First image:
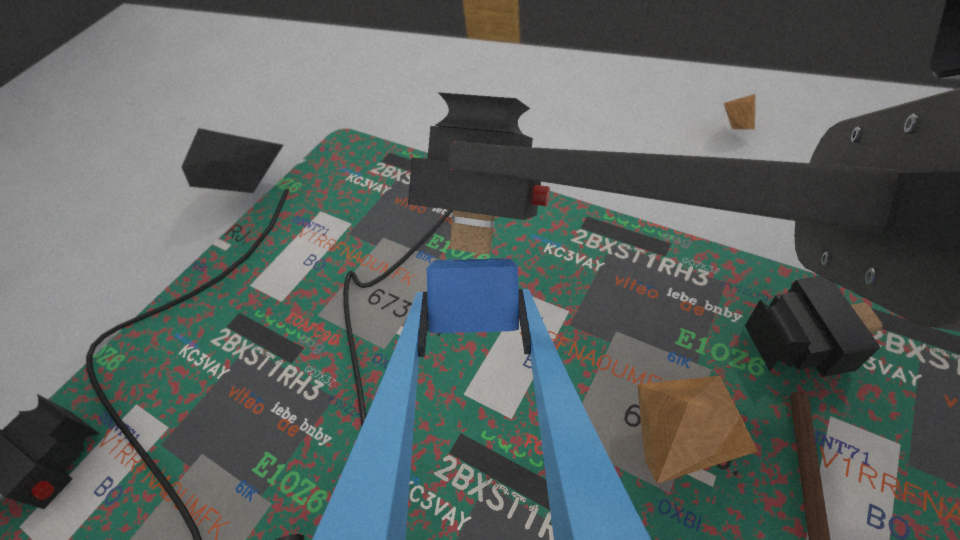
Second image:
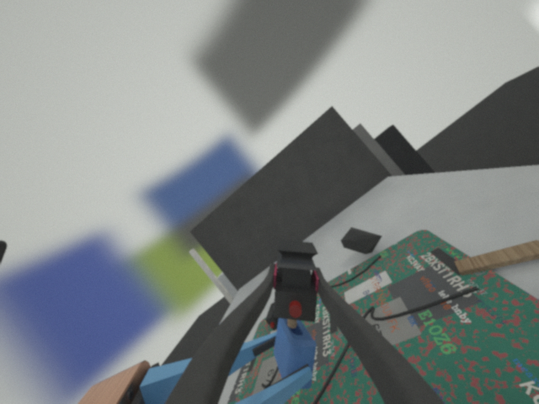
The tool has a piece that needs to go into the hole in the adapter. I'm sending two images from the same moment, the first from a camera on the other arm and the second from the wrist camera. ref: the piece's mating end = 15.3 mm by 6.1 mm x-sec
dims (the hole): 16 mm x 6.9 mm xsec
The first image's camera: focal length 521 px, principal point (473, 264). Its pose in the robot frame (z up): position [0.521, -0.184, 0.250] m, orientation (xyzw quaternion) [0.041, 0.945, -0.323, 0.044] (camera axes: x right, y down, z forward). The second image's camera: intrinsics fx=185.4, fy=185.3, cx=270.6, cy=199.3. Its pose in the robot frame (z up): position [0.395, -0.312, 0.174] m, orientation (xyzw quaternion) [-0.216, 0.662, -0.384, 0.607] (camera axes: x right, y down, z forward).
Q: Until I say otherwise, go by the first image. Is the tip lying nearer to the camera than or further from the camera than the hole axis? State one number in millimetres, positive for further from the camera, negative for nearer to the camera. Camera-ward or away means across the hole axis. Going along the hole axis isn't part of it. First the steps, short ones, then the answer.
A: The first image: tip at (469, 250), hole at (474, 260)
The second image: tip at (291, 320), hole at (295, 327)
Let g be the gap along the axis, d the offset away from the first image's camera, and s the offset to the right in the first image
s ≈ -1.7 mm
In the first image it looks 3.4 mm out along the axis: 1.0 g + 0.05 d = 3.4
In the second image it looks -2.9 mm across the axis (right is positive): 0.91 d + 0.4 s = -2.9
Solving: g = 3.5 mm, d = -2.4 mm
Final answer: -2.4

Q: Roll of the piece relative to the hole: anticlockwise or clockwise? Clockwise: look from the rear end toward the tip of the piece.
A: Clockwise

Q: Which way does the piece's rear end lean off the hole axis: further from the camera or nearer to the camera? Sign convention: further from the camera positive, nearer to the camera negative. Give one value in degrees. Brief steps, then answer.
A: If it were straight, the piece would be seen about 88° from end-on
It's seen about 80° from end-on
Its rear end leans 88 - 80 = 8° nearer to the camera, so its tip points further from the camera
Final answer: -8

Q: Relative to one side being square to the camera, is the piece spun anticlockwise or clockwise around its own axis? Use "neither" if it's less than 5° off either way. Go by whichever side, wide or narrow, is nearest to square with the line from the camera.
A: Clockwise

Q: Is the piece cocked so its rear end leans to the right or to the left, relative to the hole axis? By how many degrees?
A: 8° right

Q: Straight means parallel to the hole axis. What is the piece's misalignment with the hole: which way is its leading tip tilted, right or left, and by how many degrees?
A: Left, 8 degrees

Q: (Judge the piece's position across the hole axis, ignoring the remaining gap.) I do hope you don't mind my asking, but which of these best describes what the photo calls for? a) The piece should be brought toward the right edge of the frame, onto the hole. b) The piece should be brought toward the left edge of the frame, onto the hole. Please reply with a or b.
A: a

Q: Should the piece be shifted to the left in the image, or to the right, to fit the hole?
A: It should be shifted to the right.
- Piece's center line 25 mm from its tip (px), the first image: (477, 181)
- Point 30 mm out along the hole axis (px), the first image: (472, 177)
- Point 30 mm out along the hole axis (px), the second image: (301, 282)
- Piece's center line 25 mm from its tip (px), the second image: (294, 285)
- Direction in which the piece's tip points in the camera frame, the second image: [-0.06, 1.00, 0.03]
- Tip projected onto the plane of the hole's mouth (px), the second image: (291, 326)
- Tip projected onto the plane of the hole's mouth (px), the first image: (470, 260)
